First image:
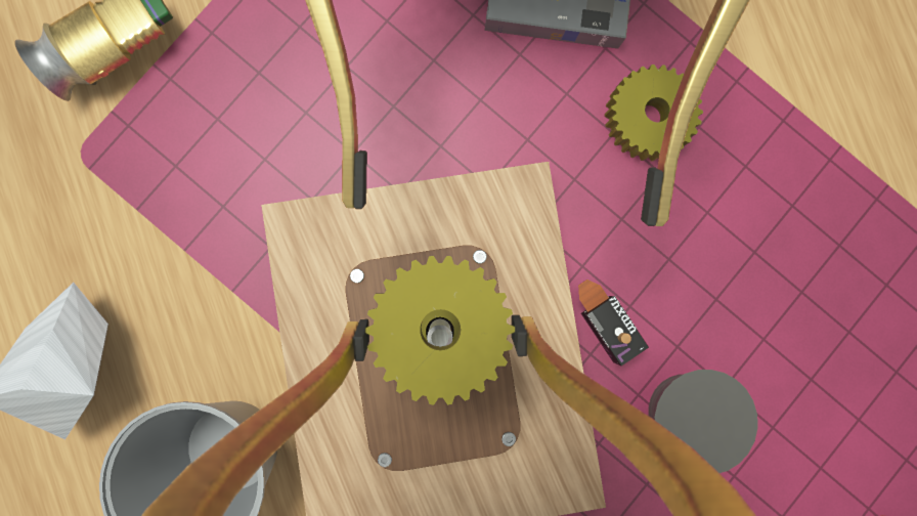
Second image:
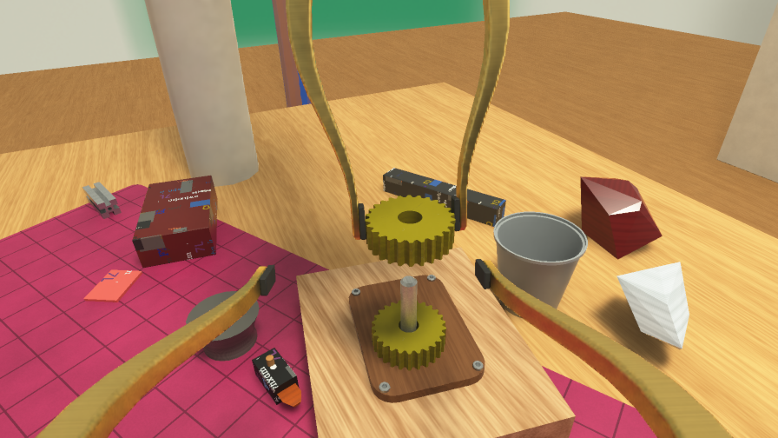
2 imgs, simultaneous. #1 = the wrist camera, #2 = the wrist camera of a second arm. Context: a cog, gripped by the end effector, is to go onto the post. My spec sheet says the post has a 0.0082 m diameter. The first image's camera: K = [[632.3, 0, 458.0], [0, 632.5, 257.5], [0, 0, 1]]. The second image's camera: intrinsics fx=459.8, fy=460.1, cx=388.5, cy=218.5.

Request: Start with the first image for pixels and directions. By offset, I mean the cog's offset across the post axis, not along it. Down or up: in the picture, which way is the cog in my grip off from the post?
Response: up
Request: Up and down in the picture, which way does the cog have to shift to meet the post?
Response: Down
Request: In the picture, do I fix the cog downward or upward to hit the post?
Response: Fix it downward in the picture.
